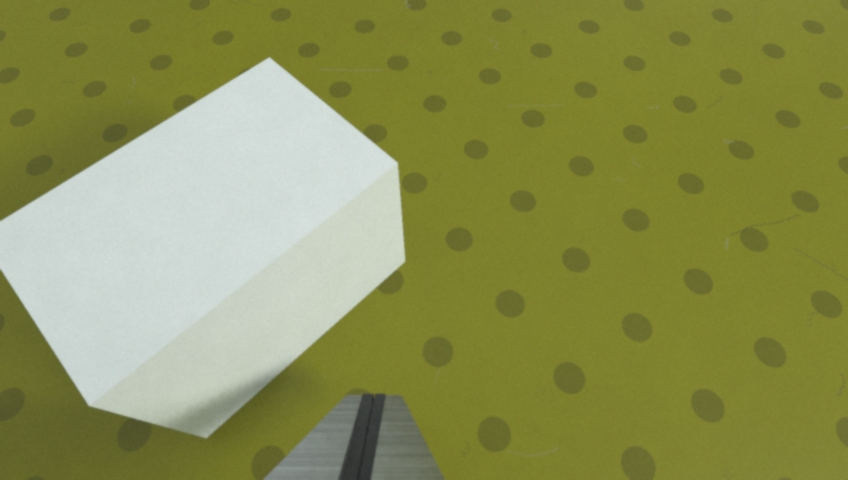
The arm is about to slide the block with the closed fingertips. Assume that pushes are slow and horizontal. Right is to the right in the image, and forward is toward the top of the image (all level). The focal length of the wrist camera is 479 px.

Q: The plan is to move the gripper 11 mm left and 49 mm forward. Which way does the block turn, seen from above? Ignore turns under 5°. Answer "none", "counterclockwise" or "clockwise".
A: counterclockwise
